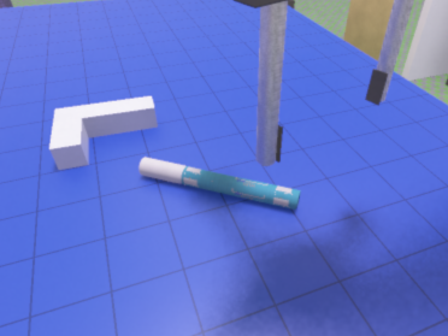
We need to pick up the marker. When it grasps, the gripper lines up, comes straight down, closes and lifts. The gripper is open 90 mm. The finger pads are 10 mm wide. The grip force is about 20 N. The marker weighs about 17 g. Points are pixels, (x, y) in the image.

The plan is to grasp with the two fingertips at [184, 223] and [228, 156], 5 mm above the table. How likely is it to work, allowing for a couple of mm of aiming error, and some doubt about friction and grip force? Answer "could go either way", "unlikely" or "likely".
likely
